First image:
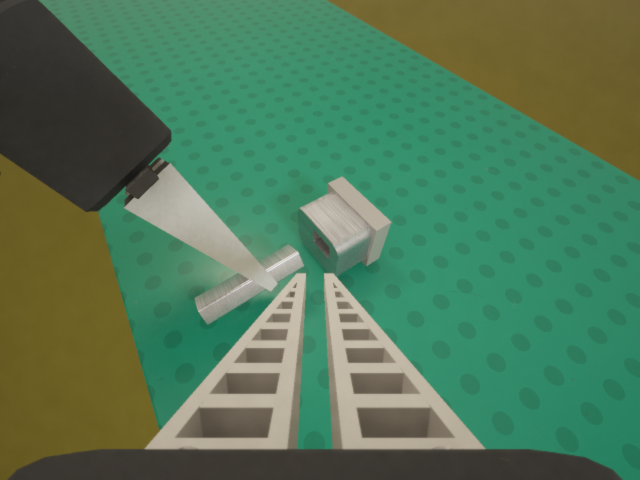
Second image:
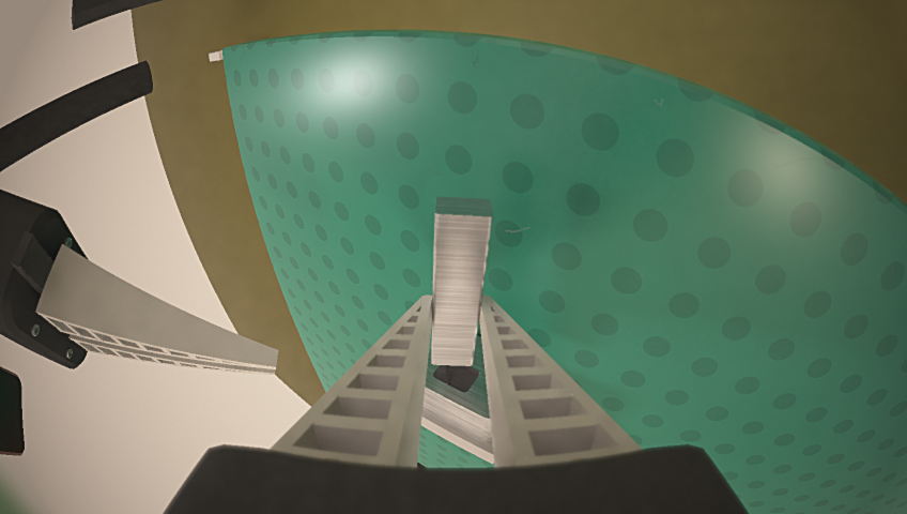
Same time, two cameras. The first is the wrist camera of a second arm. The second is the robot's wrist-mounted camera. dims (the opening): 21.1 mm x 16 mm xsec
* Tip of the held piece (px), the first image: (296, 255)
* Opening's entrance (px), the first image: (321, 244)
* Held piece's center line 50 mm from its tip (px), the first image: (235, 290)
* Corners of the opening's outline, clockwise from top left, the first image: (313, 229), (329, 247), (328, 259), (313, 241)
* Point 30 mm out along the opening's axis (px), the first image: (288, 263)
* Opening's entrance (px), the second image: (456, 373)
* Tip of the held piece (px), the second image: (452, 354)
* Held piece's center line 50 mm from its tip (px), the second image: (459, 268)
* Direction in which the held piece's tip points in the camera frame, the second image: [-0.06, 0.82, 0.57]
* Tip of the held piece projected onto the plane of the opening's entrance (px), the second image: (452, 379)
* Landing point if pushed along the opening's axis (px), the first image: (321, 240)

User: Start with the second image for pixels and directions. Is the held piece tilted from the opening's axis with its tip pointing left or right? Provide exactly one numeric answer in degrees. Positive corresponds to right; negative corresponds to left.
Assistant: -3

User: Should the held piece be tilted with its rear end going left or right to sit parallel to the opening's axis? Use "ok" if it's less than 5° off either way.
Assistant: ok

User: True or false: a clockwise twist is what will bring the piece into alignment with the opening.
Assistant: True

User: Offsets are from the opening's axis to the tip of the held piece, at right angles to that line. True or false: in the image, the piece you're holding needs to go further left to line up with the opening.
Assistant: False

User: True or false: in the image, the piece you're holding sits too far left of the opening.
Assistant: True

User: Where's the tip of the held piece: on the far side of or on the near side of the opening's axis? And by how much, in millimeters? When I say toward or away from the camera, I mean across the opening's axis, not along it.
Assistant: Near side, 3.8 mm

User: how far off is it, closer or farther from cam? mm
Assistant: closer, 3.8 mm

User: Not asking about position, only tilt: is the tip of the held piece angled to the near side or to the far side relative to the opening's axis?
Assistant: Near side

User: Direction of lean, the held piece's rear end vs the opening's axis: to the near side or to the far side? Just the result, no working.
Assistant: Far side

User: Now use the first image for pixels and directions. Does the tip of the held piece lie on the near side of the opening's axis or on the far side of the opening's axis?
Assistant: Near side

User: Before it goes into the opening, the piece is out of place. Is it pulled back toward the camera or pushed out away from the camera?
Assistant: Pulled back
